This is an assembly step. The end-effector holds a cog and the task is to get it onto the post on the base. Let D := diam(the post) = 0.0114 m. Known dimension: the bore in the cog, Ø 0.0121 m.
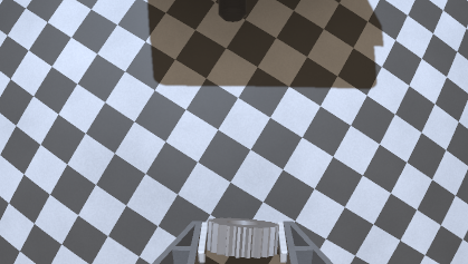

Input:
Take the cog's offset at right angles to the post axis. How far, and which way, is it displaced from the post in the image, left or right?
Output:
4.3 mm right

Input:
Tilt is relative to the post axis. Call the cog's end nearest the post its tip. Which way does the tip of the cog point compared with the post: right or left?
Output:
Right

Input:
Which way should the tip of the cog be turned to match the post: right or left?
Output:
Left

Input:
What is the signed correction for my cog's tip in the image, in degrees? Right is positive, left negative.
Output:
-4°
